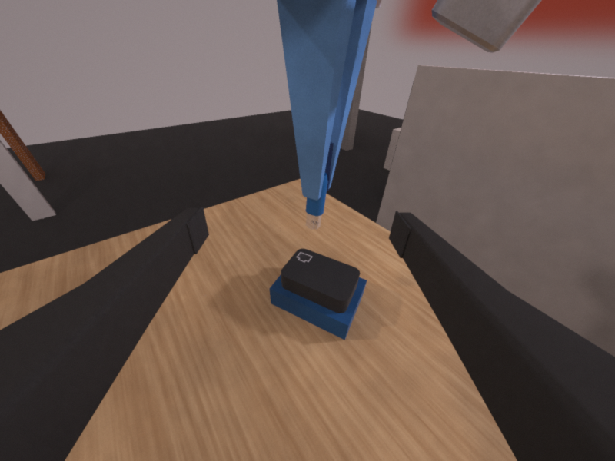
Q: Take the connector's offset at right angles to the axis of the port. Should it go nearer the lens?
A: No

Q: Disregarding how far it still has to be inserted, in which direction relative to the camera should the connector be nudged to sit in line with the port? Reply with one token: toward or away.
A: away

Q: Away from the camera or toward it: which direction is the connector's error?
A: Toward the camera.

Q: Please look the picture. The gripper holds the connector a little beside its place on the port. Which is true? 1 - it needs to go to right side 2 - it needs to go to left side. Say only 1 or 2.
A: 2
